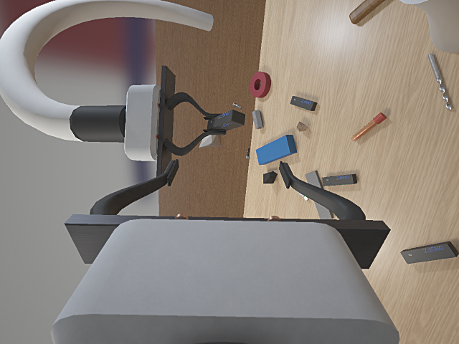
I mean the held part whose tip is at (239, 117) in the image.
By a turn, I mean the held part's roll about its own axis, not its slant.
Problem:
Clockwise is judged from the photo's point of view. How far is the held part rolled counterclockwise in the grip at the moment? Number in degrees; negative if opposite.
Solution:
-7

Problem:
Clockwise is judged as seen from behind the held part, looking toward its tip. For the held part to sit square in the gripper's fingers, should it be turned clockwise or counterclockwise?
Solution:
clockwise
